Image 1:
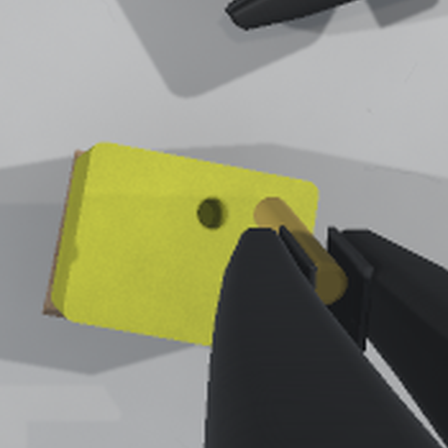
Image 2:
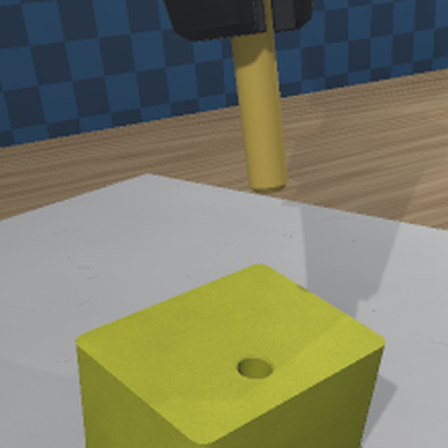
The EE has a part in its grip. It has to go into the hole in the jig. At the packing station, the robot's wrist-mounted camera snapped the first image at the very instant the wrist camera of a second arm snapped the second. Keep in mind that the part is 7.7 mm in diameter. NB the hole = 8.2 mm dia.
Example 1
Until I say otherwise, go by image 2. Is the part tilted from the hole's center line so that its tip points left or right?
right
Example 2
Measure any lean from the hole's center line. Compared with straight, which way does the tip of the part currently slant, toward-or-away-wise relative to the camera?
Toward the camera
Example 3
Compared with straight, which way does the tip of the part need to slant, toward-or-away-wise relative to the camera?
Away from the camera
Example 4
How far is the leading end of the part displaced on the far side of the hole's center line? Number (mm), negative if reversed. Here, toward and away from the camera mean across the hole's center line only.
-0.2
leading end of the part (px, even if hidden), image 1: (270, 212)
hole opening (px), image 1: (213, 213)
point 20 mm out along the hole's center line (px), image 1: (235, 212)
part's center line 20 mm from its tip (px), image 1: (294, 244)
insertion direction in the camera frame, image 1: [-0.10, 0.11, 0.99]
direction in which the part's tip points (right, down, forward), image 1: [0.01, -0.22, 0.98]
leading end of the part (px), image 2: (269, 190)
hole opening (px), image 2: (254, 366)
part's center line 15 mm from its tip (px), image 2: (260, 106)
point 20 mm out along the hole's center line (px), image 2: (262, 292)
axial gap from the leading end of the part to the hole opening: 43.1 mm
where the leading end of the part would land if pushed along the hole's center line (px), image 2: (251, 366)
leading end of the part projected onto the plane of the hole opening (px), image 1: (215, 215)
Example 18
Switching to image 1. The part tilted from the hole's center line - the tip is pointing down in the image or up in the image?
up
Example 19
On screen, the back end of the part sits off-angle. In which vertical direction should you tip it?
Up
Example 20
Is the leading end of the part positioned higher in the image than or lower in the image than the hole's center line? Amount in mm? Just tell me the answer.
0.5 mm lower
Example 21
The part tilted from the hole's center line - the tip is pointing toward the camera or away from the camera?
away
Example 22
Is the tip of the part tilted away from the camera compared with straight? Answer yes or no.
yes
